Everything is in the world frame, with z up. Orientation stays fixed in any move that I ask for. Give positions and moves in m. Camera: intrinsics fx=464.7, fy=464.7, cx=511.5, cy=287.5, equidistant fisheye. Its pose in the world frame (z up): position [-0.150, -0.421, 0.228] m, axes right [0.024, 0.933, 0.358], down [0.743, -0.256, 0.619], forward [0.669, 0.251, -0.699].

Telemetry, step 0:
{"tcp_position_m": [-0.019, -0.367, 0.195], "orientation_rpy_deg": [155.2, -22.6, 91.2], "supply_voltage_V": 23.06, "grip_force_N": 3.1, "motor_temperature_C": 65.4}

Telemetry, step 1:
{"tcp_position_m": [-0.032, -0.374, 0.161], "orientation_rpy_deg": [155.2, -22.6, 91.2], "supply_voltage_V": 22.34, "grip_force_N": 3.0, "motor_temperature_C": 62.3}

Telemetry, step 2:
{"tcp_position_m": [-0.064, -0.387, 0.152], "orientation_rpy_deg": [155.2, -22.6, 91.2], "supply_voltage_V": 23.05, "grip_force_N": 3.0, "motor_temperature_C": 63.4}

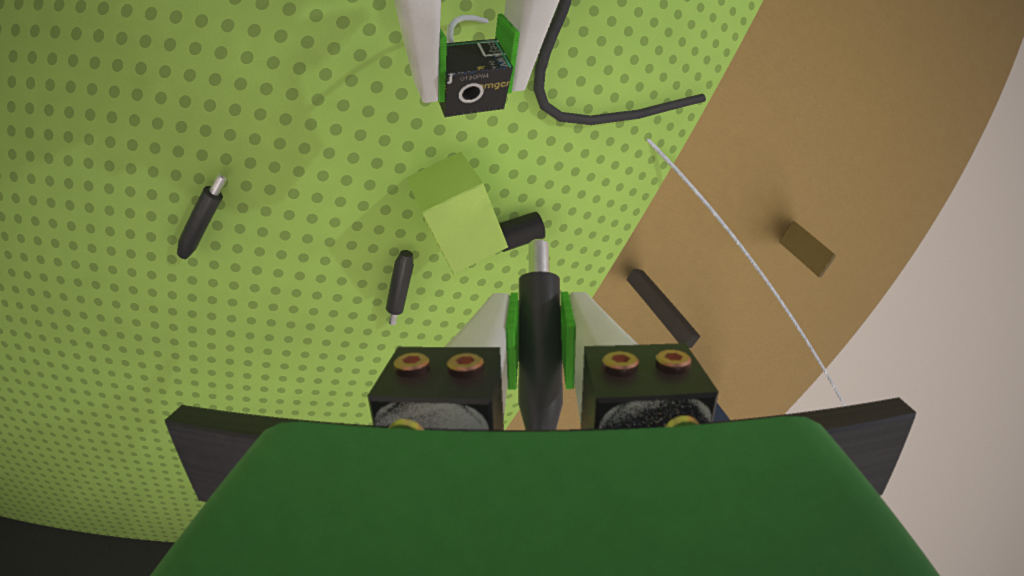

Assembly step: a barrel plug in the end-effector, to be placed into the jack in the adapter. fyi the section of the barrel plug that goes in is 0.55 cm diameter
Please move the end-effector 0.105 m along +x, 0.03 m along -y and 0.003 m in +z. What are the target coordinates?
[0.041, -0.417, 0.155]

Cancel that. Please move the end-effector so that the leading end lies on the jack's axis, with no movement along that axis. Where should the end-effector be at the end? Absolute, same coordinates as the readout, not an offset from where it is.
[-0.072, -0.391, 0.155]
